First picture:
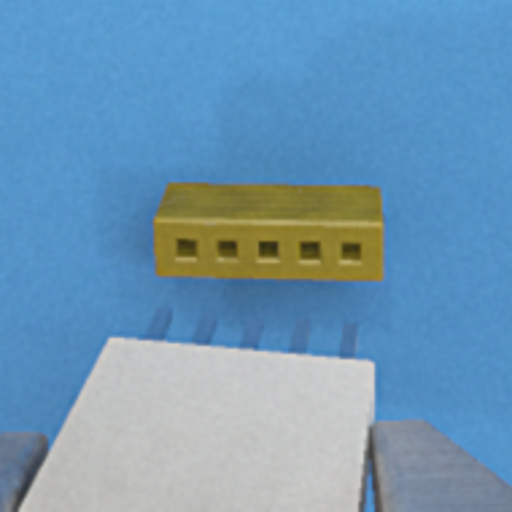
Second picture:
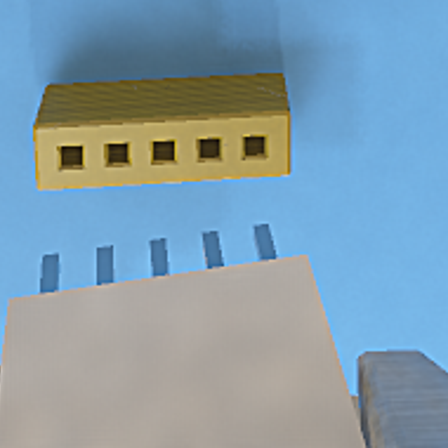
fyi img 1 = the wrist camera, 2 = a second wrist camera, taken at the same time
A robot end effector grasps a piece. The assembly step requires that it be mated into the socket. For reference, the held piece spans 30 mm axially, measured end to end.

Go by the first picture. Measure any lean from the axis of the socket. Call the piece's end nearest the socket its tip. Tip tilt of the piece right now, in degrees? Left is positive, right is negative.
-5.9°

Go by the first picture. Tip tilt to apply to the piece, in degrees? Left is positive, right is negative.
+5.9°

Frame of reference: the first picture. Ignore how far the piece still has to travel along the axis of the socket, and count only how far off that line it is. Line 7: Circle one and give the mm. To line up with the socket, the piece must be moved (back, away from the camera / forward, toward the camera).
Back, away from the camera, 1 mm

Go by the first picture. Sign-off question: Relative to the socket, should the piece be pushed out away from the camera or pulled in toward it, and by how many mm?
Out away from the camera, 1 mm
